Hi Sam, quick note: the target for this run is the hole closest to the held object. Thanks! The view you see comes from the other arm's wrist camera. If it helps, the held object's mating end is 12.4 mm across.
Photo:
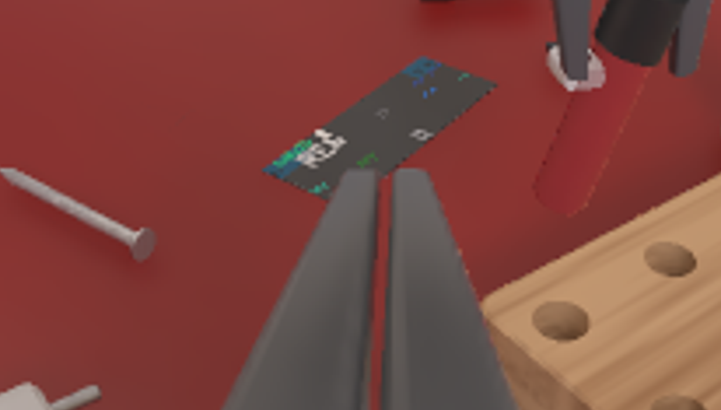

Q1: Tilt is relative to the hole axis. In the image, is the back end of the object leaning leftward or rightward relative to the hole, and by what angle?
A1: Rightward, 14.4°

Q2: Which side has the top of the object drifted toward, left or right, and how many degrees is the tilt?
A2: Right, 14.4°

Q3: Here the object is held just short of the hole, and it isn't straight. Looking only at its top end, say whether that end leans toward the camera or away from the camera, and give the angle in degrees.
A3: Away from the camera, 3.4°

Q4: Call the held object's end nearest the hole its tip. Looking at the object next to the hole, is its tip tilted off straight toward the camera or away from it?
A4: Its tip is tilted off toward the camera.

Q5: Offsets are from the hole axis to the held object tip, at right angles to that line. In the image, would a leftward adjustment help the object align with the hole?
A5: No
